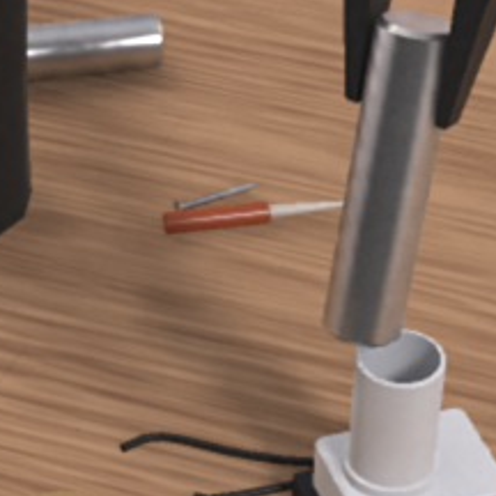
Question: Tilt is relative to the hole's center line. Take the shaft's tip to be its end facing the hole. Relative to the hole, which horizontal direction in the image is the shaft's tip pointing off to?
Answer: Left

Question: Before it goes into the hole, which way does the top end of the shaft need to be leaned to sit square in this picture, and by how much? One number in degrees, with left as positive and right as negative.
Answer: 6°

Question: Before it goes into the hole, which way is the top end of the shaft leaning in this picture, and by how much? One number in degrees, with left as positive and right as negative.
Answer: -6°

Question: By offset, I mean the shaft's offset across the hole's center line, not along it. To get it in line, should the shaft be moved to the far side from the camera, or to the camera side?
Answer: To the camera side, 5.9 mm.

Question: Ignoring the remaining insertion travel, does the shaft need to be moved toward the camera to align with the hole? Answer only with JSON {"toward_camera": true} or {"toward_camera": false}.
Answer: {"toward_camera": true}

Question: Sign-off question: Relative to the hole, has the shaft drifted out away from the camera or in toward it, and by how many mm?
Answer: Out away from the camera, 5.9 mm

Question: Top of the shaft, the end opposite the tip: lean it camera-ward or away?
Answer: Camera-ward

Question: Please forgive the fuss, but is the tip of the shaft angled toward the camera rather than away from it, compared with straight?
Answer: Yes

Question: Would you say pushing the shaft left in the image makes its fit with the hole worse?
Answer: Yes

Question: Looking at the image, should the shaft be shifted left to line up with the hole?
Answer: No
